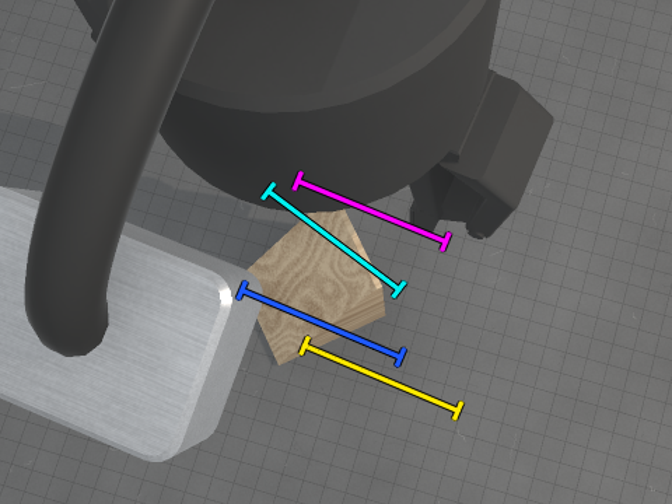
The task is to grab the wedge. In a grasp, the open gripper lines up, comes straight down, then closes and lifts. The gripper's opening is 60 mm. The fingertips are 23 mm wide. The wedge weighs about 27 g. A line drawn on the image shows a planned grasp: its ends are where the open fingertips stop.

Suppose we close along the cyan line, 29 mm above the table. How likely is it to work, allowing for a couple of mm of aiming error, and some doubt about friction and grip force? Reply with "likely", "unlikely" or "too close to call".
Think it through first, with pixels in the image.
Open fingertips: (268, 191) and (398, 289)
Way in: clear.
The fingers overlap it by 20 mm from their tips.
Width at the pads: 42 mm
Once gripped, the pads press on it about 10° from head-on.
Weight: about 27 g
Center of mass: (324, 279), 12 mm horizontally from the middle of where it's gripped
The pads can hold that.
Answer: likely
